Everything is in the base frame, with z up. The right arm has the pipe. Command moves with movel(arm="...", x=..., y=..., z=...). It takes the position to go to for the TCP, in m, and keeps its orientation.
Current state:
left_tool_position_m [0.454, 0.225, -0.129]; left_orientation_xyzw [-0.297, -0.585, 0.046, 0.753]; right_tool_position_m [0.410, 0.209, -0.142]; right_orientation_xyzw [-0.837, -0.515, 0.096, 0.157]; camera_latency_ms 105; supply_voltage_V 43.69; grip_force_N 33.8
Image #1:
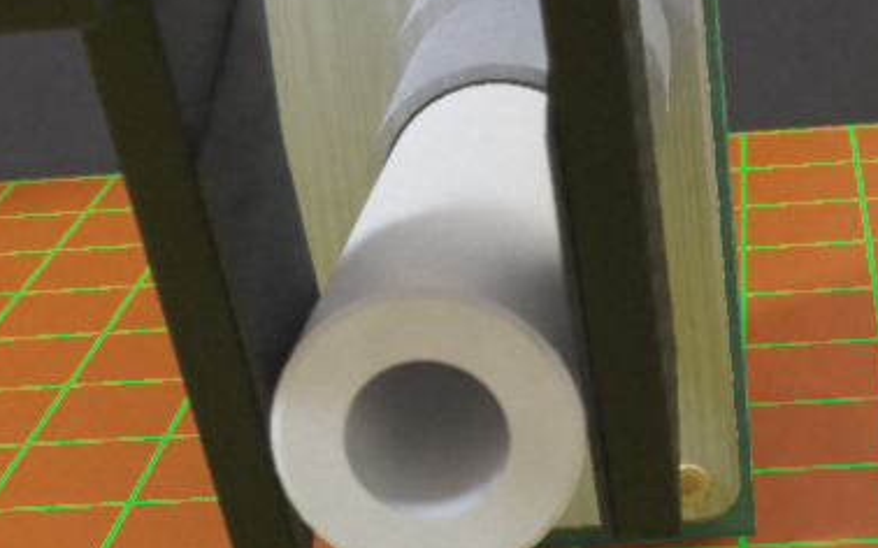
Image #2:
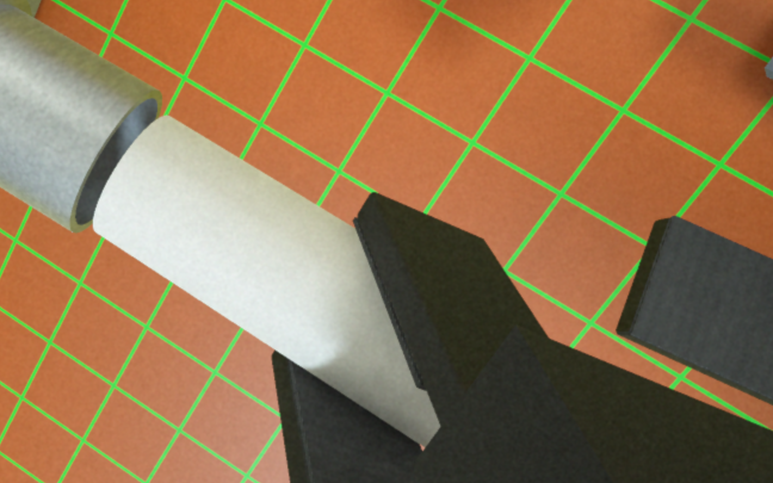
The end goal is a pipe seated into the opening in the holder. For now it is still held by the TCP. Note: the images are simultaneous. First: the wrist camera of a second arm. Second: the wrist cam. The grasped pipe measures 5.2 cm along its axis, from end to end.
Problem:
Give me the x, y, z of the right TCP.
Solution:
[0.410, 0.209, -0.142]
